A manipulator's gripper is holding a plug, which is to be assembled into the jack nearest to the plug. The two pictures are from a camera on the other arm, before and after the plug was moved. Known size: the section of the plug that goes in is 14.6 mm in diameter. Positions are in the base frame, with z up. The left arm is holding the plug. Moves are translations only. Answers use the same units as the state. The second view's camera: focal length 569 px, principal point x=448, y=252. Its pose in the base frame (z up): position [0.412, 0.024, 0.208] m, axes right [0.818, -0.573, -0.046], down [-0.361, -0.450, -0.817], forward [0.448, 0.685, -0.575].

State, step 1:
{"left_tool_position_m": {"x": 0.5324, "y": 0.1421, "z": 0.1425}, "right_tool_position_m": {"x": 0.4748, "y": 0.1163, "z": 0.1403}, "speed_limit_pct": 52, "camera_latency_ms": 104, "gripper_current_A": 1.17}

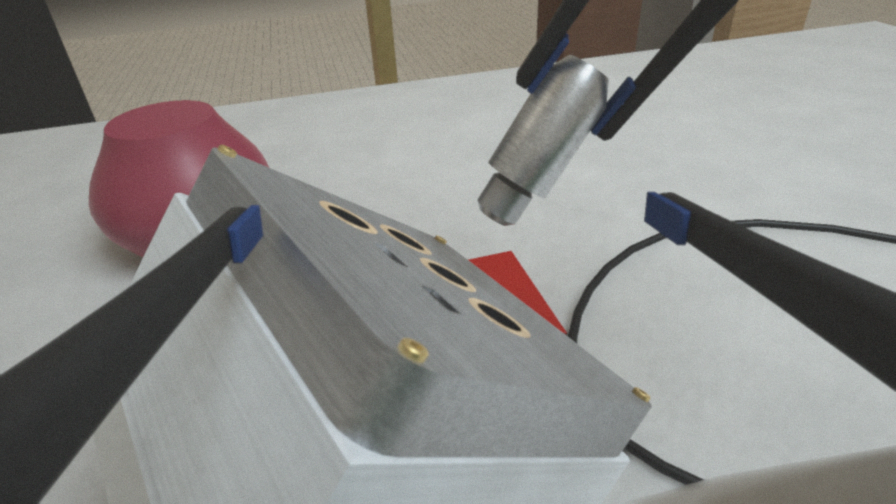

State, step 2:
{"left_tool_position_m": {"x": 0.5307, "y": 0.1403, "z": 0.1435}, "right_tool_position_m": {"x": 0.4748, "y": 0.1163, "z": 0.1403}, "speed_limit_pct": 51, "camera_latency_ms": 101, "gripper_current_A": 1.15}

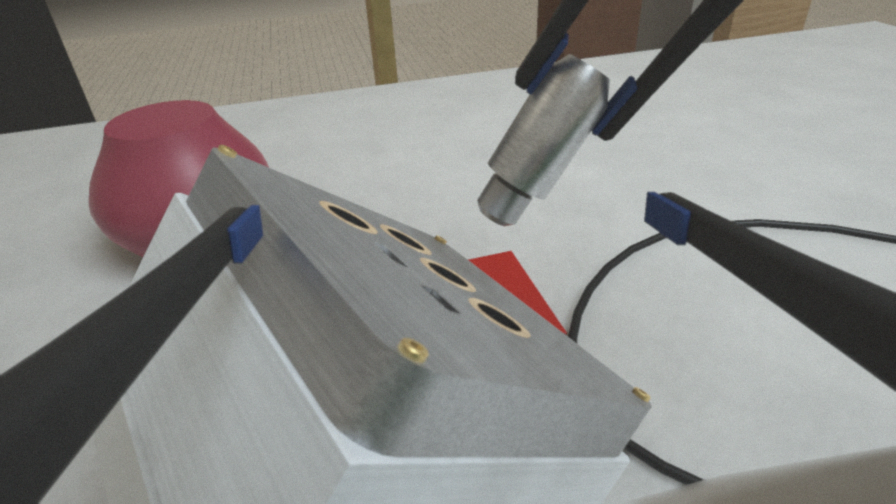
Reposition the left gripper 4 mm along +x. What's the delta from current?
{"x": 0.0040, "y": 0.0000, "z": 0.0000}
